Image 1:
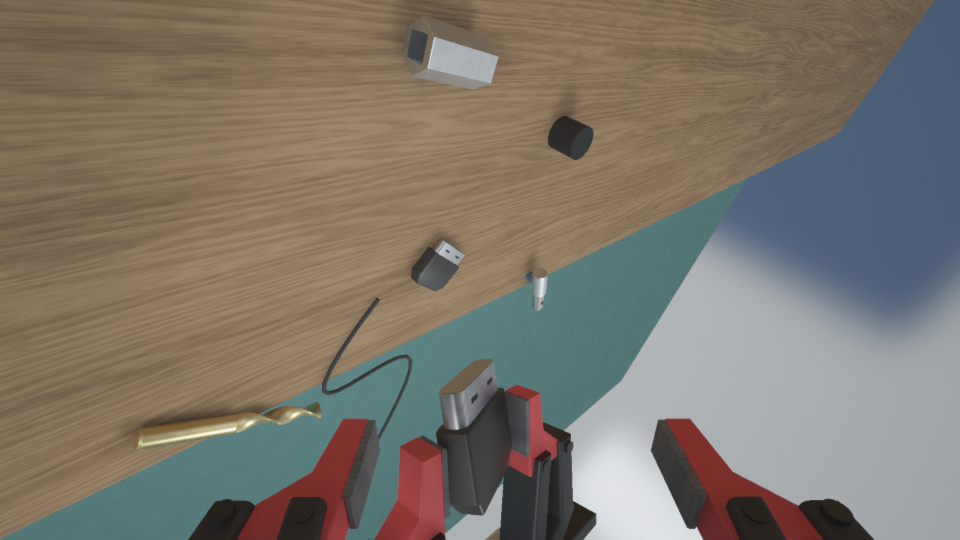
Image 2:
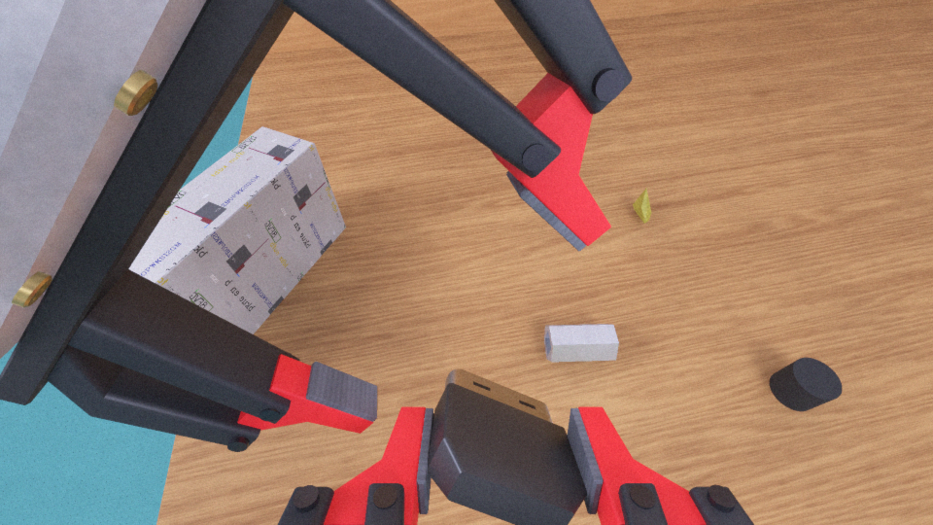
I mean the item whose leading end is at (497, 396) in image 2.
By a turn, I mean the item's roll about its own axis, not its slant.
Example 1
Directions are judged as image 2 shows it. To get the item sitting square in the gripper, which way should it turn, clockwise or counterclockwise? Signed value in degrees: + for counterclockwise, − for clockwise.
25

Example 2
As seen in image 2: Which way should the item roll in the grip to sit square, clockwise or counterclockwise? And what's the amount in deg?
25 degrees counterclockwise

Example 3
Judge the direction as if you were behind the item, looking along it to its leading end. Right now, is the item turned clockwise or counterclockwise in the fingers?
clockwise

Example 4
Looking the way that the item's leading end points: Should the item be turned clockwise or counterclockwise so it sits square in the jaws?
counterclockwise
